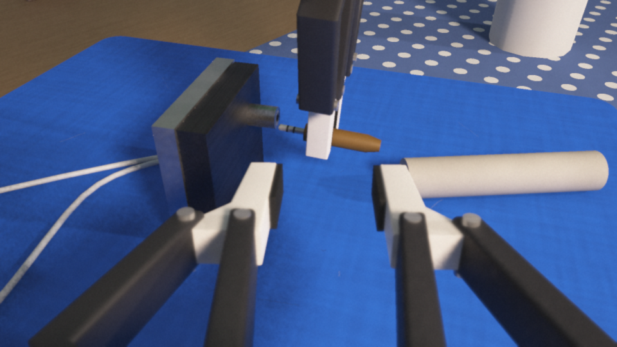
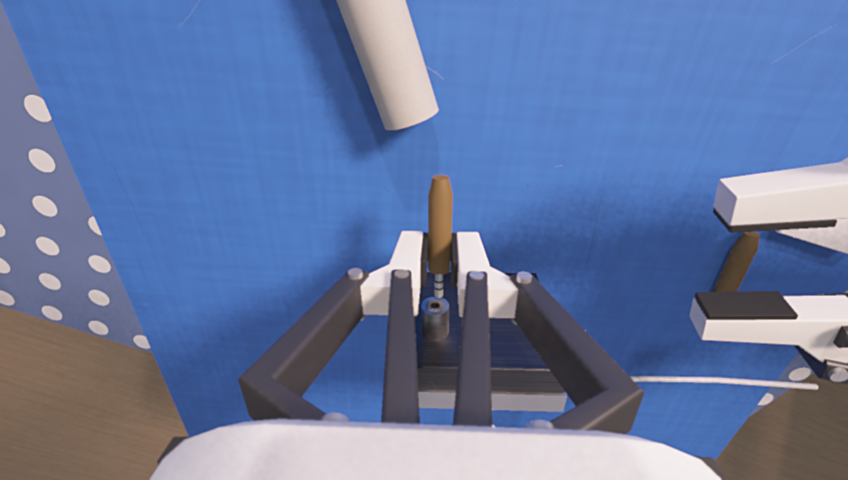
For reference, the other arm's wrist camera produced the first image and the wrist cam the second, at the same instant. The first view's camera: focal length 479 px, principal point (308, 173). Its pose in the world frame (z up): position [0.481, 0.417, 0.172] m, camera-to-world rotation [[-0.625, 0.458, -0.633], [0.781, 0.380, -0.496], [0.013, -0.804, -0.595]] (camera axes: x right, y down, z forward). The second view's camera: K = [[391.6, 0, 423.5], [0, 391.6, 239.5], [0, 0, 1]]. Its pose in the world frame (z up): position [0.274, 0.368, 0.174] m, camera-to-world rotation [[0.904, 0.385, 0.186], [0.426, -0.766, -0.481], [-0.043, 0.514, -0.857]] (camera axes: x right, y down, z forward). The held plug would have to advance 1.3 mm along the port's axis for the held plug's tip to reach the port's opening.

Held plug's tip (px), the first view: (279, 127)
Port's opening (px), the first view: (277, 117)
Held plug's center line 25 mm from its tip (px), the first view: (325, 135)
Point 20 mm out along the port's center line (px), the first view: (314, 122)
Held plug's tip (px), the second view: (438, 296)
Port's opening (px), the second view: (435, 305)
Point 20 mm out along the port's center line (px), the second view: (435, 266)
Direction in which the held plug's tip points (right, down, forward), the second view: [0.00, 0.89, 0.46]
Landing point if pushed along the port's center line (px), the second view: (438, 298)
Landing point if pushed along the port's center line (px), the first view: (276, 126)
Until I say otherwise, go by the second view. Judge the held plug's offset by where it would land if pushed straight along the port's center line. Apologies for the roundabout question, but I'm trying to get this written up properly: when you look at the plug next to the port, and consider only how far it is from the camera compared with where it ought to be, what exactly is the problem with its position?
It's too far from the camera
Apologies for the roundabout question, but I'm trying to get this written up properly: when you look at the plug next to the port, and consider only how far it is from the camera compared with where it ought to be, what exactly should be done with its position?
Move it closer to the camera
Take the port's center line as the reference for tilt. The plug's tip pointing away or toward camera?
toward
